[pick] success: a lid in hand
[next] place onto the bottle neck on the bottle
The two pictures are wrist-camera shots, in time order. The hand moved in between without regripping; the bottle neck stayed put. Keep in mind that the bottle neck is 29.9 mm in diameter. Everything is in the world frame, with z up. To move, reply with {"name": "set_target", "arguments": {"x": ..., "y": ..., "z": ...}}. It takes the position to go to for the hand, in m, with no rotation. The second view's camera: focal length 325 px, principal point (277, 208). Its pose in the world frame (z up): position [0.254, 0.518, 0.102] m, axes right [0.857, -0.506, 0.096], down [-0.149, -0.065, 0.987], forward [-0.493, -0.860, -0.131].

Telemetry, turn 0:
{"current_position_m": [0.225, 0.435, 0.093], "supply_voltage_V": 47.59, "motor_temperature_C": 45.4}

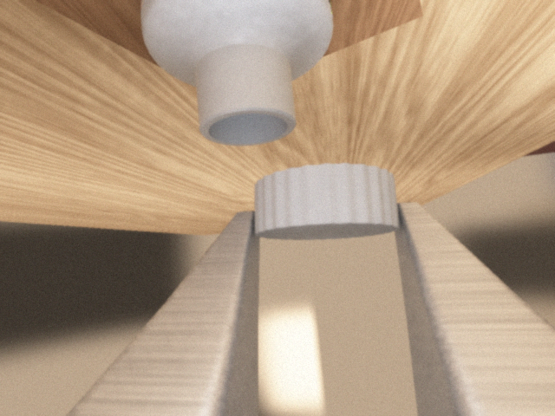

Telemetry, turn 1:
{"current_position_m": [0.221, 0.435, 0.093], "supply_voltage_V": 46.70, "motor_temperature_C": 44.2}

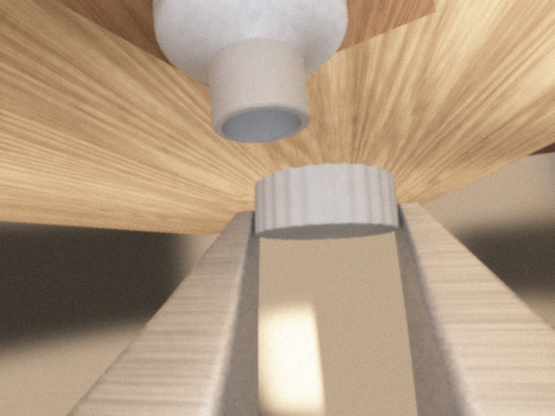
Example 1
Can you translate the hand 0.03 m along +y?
{"name": "set_target", "arguments": {"x": 0.221, "y": 0.465, "z": 0.093}}
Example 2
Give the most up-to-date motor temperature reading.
44.2 C
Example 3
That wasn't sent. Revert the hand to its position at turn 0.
{"name": "set_target", "arguments": {"x": 0.225, "y": 0.435, "z": 0.093}}
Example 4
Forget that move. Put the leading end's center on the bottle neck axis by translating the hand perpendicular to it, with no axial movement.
{"name": "set_target", "arguments": {"x": 0.204, "y": 0.436, "z": 0.093}}
